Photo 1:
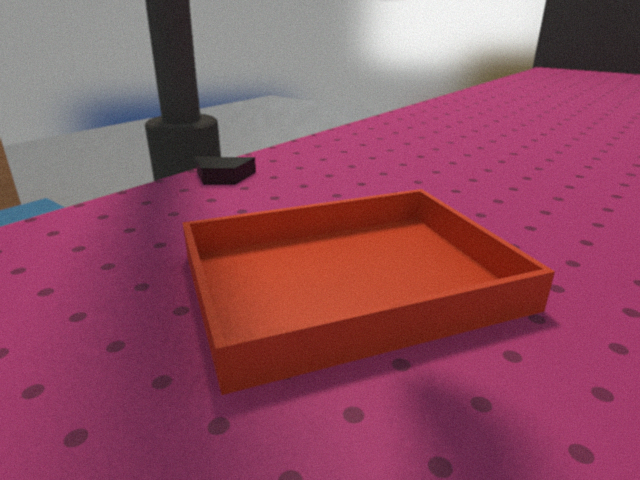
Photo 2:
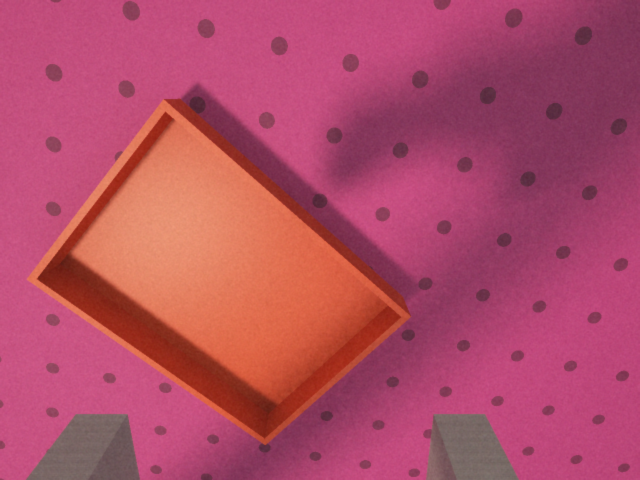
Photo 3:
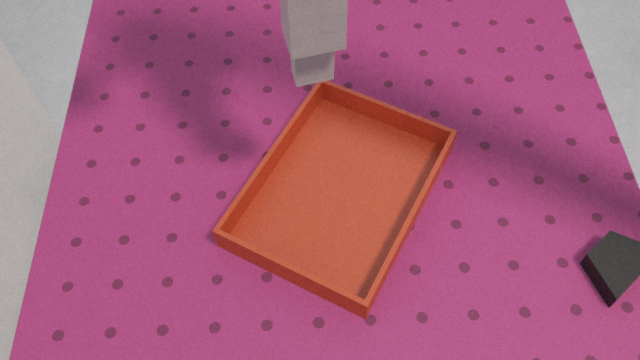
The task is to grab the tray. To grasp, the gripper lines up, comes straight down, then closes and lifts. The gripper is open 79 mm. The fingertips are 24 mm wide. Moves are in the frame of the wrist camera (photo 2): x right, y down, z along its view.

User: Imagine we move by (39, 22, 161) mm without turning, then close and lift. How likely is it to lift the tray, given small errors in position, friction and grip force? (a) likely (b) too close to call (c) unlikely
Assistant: a
